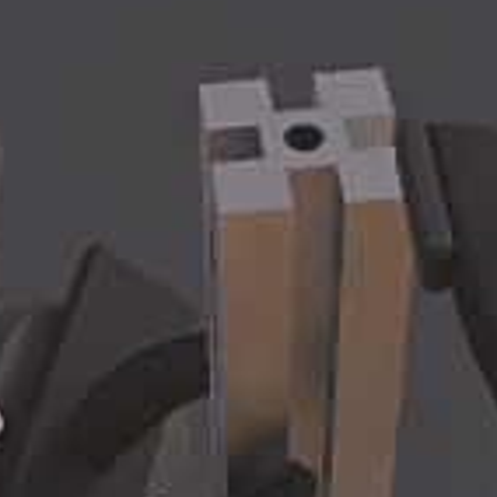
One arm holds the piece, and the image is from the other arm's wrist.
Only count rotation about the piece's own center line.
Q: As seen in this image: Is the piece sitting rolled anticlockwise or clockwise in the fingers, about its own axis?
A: Anticlockwise
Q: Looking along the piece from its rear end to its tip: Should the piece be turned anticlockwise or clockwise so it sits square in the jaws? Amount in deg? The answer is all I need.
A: 18.4 degrees anticlockwise
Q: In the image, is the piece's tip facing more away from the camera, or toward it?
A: Toward
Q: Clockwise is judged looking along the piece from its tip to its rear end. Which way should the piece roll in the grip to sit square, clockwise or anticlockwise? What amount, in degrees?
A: 18.4 degrees clockwise
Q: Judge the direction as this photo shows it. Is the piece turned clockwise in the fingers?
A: No
